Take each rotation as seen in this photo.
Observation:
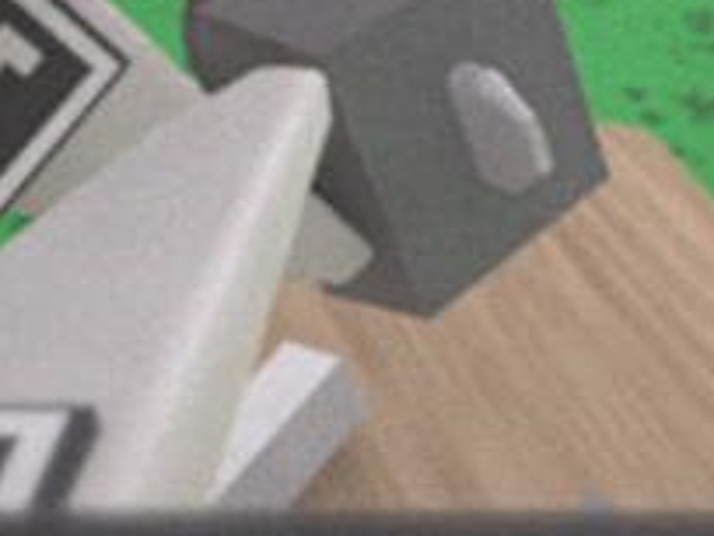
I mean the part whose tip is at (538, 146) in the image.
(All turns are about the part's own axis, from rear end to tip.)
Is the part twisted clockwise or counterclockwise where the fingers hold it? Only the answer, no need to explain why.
Clockwise
